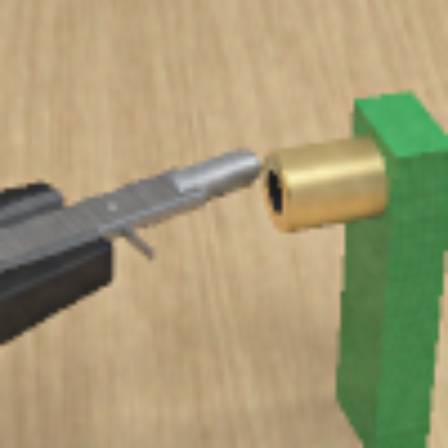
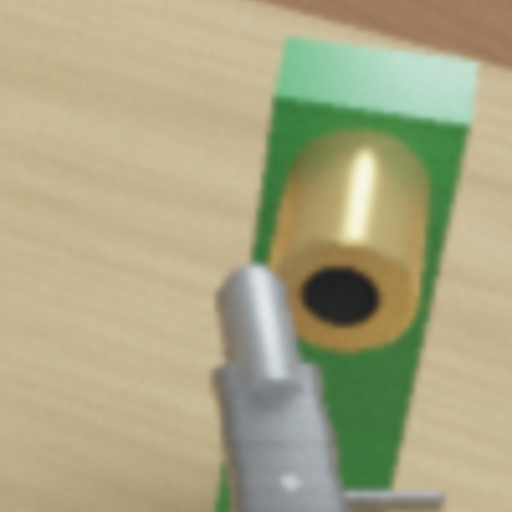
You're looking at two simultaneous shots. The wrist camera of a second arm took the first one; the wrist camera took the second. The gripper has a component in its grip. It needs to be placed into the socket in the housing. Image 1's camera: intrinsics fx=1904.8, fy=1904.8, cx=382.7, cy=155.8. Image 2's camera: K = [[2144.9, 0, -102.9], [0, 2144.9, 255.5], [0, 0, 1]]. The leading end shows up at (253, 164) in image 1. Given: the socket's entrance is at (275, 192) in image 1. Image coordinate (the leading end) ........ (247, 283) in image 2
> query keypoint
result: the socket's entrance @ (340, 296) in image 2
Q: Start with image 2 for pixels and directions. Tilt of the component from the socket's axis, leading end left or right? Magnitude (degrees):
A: 14.6° left
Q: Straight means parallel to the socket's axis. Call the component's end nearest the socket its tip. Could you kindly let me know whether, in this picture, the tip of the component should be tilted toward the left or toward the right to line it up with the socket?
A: The tip should be tilted toward the right.
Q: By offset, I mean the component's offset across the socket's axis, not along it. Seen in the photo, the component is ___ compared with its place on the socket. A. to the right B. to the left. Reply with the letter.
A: B
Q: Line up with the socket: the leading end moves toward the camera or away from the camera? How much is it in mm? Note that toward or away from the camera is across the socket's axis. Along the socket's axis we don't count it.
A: 0 mm
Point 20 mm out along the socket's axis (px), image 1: (141, 216)
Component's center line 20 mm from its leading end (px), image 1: (136, 206)
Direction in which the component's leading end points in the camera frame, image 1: [0.80, -0.30, 0.53]
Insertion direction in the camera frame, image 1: [0.92, -0.16, 0.35]
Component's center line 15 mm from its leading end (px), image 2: (271, 412)
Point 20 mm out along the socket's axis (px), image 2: (314, 465)
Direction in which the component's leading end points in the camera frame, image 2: [0.00, -0.65, 0.76]
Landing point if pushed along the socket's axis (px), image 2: (248, 278)
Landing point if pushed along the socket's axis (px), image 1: (257, 163)
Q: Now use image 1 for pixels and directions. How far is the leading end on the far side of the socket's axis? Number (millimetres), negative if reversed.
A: 6
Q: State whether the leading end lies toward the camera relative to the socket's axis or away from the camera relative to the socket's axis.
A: Away
